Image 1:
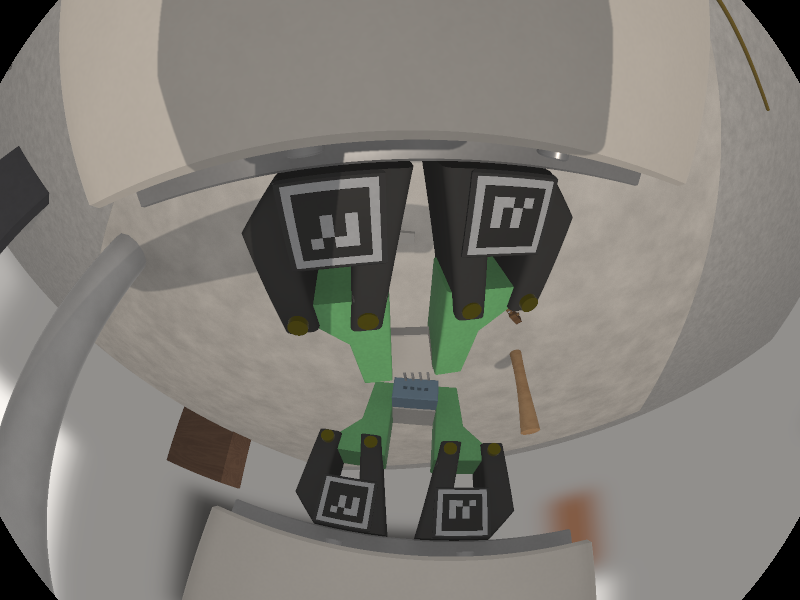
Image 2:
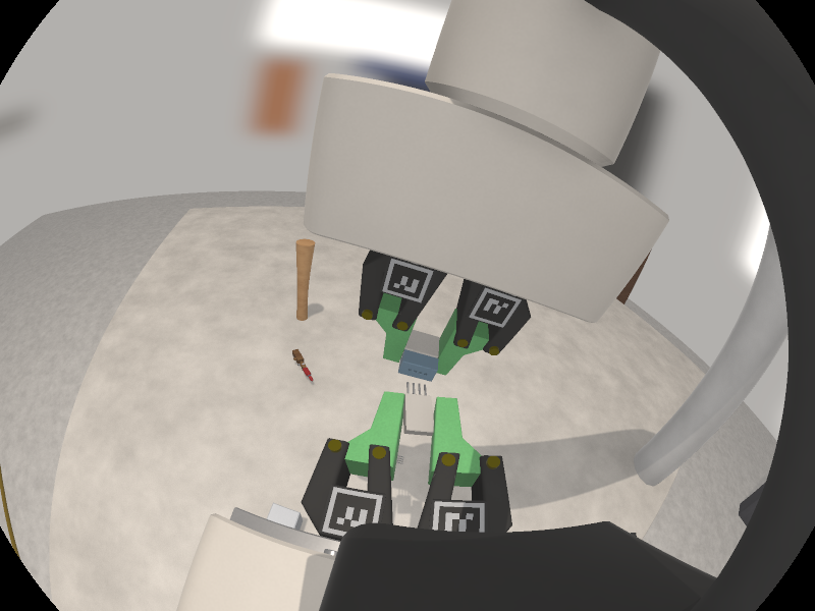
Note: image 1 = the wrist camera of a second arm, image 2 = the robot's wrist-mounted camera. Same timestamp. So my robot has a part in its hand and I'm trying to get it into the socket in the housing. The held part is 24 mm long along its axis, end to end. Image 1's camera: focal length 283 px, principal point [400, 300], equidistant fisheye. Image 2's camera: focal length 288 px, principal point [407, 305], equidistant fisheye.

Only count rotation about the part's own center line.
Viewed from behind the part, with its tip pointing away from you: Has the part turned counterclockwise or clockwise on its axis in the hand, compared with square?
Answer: clockwise

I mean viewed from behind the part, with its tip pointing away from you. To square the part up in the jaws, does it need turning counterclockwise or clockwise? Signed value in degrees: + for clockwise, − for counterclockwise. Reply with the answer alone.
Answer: -13.8

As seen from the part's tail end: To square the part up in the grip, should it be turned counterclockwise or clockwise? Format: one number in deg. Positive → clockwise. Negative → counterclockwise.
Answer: -13.8
